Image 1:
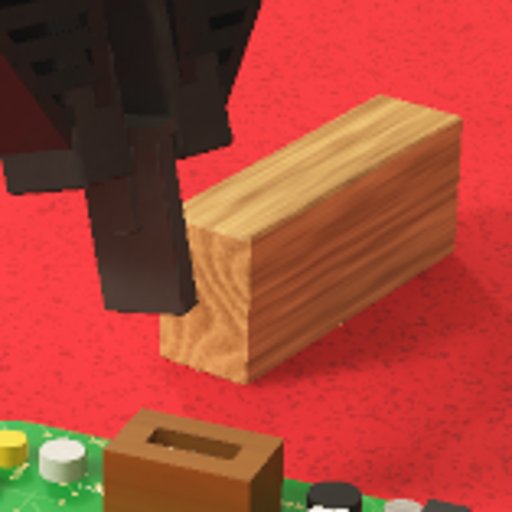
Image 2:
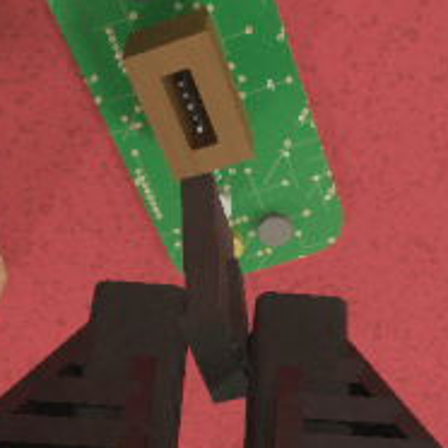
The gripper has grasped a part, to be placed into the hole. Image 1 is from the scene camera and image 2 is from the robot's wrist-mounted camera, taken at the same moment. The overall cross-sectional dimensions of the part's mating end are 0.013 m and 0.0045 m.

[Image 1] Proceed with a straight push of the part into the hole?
Not yet. Swing the part's tail end 10° right and 5° toward the camera, pivoting on its tip. Turn it 6° counterclockwise, as seen from its tail end. Move the part 6 mm right and 2 mm toward the camera. Then push it straight in.

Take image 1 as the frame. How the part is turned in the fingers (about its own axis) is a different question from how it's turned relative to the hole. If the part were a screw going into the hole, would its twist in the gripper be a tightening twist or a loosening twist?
It would be a loosening twist of 17 degrees.

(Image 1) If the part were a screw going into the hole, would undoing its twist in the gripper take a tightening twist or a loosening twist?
It would take a tightening twist of 17 degrees.
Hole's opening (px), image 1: (194, 443)
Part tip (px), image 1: (151, 308)
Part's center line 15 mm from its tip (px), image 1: (134, 207)
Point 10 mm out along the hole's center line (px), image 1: (195, 380)
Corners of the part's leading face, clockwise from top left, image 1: (103, 312), (119, 300), (200, 304), (184, 317)
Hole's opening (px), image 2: (190, 111)
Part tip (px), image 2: (207, 209)
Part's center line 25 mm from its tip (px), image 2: (217, 347)
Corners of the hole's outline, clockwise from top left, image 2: (159, 77), (189, 67), (219, 142), (191, 152)
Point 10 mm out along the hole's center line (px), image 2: (188, 138)
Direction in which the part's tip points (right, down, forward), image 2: [-0.09, -0.70, 0.71]
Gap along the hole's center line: 20 mm
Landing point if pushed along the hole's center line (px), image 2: (208, 146)
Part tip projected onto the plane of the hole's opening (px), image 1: (149, 436)

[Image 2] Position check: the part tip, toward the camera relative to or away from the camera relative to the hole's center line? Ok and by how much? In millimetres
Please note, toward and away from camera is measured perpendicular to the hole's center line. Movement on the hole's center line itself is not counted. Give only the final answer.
Away, 6 mm

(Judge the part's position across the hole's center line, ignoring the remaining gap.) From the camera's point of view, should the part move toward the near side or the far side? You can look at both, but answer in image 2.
Toward the near side.
